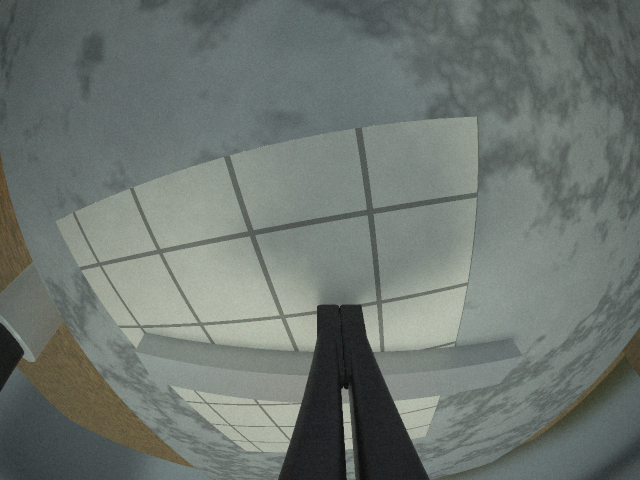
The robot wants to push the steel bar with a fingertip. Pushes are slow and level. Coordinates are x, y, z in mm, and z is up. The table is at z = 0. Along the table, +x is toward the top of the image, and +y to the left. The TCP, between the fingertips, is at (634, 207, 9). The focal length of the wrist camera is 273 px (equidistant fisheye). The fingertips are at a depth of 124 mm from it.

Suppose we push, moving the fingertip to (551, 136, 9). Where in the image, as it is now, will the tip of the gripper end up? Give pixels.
(430, 387)

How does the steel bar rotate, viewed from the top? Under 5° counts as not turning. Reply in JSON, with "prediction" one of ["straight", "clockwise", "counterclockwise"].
{"prediction": "clockwise"}
